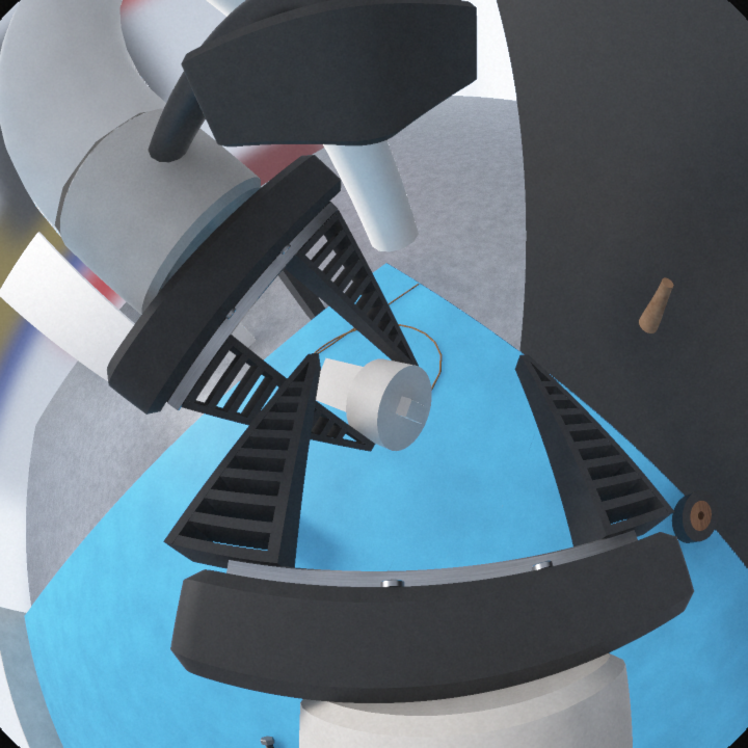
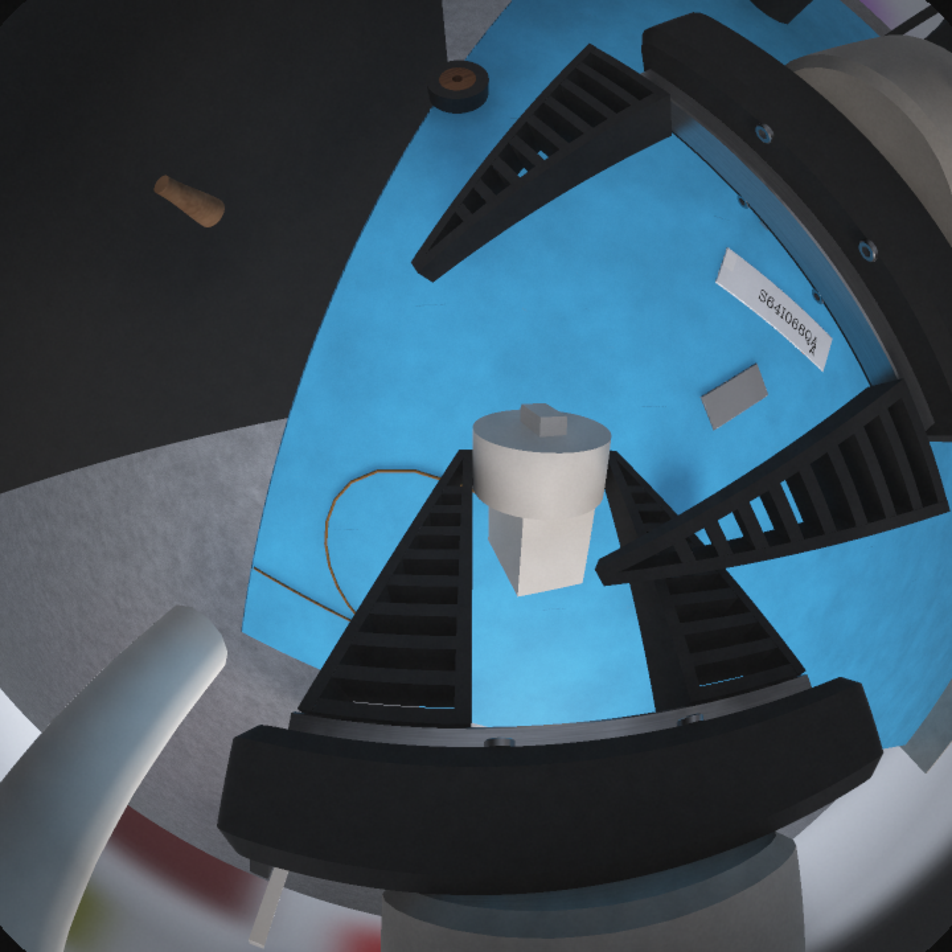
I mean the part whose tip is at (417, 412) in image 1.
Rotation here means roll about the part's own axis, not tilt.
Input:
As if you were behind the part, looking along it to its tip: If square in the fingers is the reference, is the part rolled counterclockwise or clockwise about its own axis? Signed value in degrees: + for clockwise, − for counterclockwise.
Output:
14
